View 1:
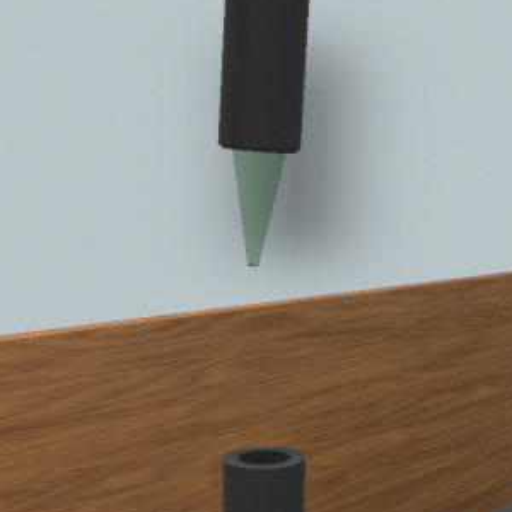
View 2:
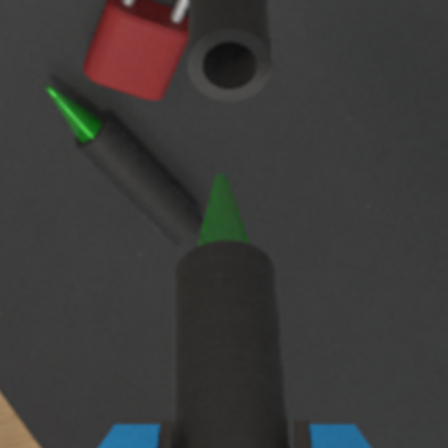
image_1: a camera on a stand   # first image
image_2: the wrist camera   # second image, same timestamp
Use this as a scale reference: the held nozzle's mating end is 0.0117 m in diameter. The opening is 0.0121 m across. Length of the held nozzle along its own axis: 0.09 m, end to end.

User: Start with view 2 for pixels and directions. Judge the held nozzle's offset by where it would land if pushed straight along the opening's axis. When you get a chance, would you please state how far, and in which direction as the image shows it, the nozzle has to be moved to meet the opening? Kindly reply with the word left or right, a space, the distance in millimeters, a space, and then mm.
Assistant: right 2.1 mm
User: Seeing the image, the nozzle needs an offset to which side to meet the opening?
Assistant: The right
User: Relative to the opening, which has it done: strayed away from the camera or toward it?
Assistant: toward
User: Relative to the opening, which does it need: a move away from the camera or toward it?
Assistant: away
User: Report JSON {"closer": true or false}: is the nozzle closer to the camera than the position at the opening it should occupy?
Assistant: {"closer": true}
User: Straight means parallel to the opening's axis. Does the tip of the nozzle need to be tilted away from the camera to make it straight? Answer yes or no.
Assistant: yes
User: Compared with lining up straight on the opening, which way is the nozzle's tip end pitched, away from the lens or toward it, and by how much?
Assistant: Toward the lens, 3.4°
